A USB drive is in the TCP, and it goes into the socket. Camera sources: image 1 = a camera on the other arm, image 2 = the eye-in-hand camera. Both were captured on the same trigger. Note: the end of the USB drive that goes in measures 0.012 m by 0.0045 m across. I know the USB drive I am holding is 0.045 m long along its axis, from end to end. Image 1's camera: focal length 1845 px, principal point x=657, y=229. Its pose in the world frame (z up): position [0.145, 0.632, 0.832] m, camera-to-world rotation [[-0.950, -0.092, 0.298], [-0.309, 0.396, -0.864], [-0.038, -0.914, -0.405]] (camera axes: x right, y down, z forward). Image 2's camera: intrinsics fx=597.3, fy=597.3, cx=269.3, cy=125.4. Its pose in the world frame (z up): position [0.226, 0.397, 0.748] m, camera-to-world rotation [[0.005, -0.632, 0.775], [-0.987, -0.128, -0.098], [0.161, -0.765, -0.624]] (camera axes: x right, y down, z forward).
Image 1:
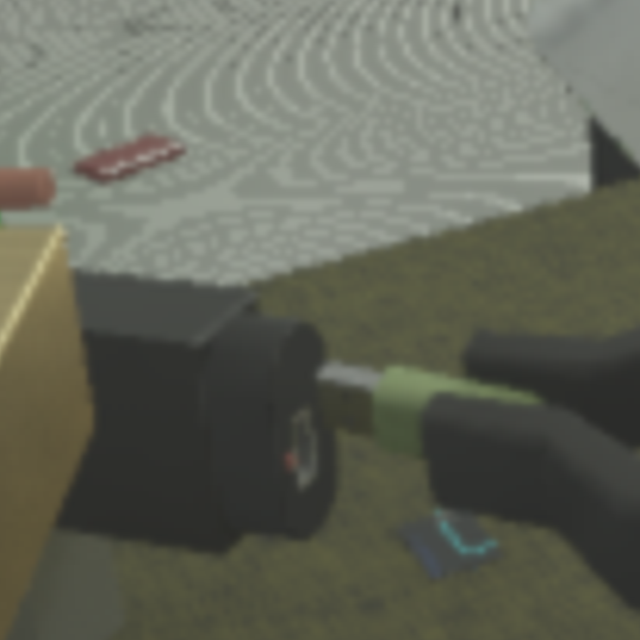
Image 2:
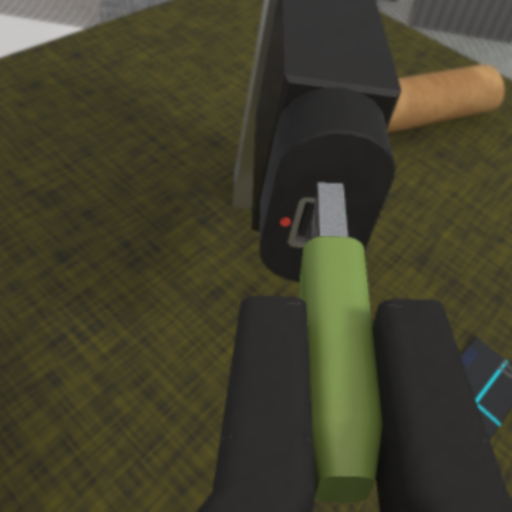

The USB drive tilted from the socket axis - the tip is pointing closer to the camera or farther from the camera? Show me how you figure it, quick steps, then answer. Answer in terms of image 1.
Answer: If it were straight, the USB drive would be seen about 63° from end-on
It's seen about 65° from end-on
Its back end leans 65 - 63 = 2° farther from the camera, so its tip points closer to the camera
So: Closer
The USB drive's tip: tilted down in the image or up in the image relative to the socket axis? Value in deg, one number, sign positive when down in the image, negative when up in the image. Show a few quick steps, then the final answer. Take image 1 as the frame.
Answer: Tip at x=324, y=394
10 mm back along its center line: x=374, y=405
If it were straight, that would be at x=374, y=401
The difference has a component of 4.0 px down in the image
At about 5.61 px/mm, that's 4.0 / 5.61 = 0.7 mm
Its back end leans asin(0.7 / 10) = 4° that way, so its tip points up in the image
So: -4
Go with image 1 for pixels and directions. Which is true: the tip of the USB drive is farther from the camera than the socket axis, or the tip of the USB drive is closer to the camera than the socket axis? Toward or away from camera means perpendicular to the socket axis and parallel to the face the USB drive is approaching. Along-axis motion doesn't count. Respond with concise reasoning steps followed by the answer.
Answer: Image 1: tip at x=324, y=394, socket at x=303, y=448
Image 2: tip at x=327, y=204, socket at x=311, y=224
Let g be the gap along the axis, d the offset away from image 1's camera, and s the offset downward in image 1
s ≈ -10.1 mm
In image 1 it looks 2.1 mm out along the axis: 0.89 g + 0.46 d + 0.01 s = 2.1
In image 2 it looks 3.1 mm across the axis (right is positive): 0.68 d - 0.73 s = 3.1
Solving: g = 5.7 mm, d = -6.3 mm
So: Closer
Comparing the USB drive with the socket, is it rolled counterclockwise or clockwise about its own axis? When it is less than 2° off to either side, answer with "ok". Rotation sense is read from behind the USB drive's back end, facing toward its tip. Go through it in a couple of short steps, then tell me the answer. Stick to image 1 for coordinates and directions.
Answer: Across its tip, its midline runs from x=321, y=368 to x=327, y=421
Matched to the socket, that would run from x=323, y=365 to x=325, y=423
So it's rolled about 8° counterclockwise
So: Counterclockwise
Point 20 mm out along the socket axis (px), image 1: x=402, y=462
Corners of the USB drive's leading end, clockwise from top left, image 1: x=327, y=361, x=333, y=413, x=322, y=428, x=315, y=375
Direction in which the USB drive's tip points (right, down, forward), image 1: [-0.95, -0.17, 0.27]
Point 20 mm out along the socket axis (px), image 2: x=316, y=312
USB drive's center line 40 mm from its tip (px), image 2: x=341, y=447
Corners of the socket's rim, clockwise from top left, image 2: x=305, y=201, x=329, y=204, x=316, y=245, x=293, y=242
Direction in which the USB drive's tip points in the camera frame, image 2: [0.02, -0.69, 0.72]
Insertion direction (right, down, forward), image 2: [0.00, -0.63, 0.78]
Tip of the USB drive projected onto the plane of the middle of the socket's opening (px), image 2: x=324, y=181
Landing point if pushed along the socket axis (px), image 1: x=296, y=391
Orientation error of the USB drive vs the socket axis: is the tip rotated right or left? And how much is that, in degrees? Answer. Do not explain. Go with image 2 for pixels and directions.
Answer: Right, 1°
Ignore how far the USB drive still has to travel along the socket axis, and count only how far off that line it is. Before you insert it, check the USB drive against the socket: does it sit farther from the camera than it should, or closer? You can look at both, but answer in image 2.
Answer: Closer
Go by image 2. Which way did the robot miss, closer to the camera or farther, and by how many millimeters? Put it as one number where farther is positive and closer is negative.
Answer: -11.4 mm
